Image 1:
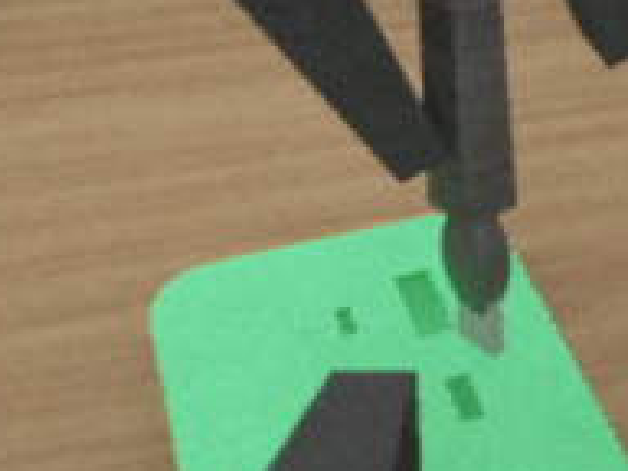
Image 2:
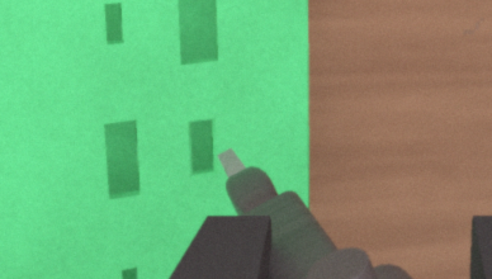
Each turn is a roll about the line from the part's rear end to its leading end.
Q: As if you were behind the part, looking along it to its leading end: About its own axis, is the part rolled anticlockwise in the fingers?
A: Yes
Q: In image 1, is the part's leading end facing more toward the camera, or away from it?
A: Away
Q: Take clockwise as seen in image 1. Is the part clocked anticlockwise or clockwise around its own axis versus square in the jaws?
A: Anticlockwise
